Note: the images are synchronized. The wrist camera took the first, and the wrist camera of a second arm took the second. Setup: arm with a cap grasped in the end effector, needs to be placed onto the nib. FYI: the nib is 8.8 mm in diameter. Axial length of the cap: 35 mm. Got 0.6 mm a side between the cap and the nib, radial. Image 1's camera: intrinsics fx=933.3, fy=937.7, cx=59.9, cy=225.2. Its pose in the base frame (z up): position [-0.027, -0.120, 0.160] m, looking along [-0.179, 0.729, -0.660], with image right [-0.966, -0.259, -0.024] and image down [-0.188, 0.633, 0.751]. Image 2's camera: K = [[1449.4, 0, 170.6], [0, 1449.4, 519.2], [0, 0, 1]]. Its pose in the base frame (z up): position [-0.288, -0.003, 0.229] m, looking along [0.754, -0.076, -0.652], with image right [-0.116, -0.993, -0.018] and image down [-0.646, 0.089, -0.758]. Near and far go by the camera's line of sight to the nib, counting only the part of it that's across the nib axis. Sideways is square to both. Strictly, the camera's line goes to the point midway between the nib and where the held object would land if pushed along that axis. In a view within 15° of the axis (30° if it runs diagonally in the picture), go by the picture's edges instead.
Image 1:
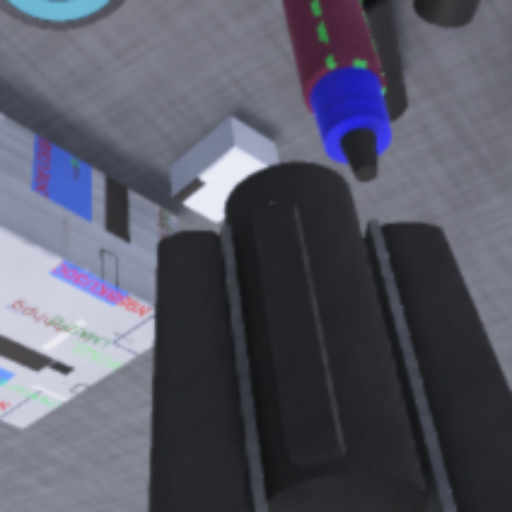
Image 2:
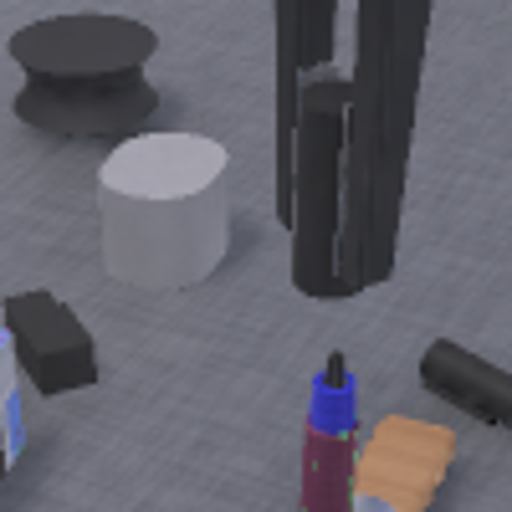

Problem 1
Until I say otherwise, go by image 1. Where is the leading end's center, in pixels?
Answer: x=286, y=204
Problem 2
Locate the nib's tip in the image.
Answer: x=366, y=174
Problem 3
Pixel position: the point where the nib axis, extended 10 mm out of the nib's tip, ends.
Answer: x=384, y=239
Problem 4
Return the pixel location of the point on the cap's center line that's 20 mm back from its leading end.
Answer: x=316, y=362
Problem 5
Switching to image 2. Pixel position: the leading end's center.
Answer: x=329, y=280
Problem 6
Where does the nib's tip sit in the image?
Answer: x=336, y=355
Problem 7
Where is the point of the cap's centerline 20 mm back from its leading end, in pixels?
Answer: x=335, y=178
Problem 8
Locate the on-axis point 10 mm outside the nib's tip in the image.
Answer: x=340, y=307
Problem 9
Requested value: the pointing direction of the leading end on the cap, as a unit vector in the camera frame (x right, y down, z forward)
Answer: [0.02, 0.76, 0.65]
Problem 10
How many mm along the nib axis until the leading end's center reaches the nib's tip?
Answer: 8.3 mm
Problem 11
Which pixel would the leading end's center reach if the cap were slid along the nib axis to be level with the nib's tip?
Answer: x=327, y=319
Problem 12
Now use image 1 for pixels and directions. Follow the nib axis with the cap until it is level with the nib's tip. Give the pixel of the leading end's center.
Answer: x=276, y=150
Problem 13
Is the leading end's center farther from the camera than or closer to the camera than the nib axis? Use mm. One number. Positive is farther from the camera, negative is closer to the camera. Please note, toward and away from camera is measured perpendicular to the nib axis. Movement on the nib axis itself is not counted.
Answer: -7.2
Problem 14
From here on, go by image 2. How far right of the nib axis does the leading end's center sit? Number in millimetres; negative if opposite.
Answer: -2.1
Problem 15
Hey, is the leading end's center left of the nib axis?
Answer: Yes
